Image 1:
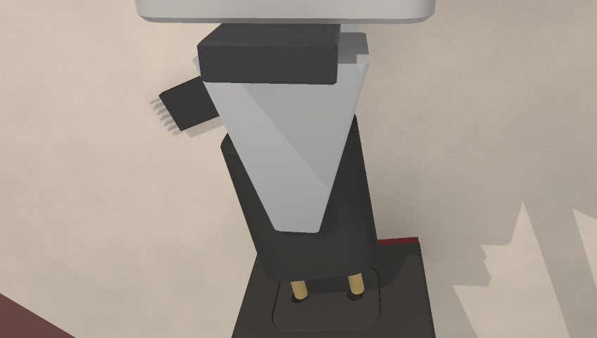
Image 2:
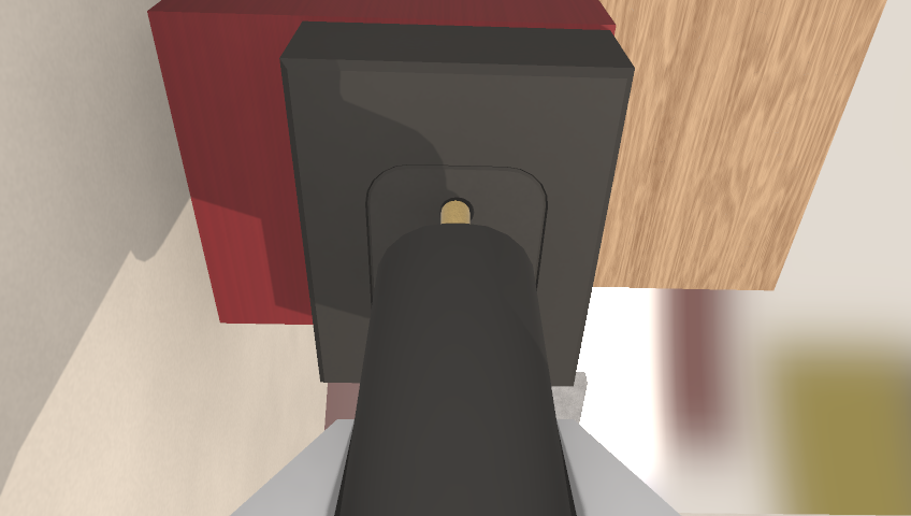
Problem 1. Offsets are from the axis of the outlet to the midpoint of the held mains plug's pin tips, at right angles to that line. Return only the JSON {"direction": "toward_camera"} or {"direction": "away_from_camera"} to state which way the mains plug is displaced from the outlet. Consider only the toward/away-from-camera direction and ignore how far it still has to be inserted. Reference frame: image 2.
{"direction": "toward_camera"}
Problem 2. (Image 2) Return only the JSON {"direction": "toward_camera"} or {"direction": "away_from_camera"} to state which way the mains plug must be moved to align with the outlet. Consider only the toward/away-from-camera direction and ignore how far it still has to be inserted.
{"direction": "away_from_camera"}
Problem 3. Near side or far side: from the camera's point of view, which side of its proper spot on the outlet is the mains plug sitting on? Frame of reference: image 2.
Near side
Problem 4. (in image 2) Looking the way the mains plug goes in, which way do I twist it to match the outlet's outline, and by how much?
Clockwise, 2°
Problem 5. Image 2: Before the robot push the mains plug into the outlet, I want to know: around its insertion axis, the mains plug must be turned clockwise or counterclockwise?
Clockwise
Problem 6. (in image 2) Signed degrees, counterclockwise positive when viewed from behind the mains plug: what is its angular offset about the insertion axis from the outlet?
+2
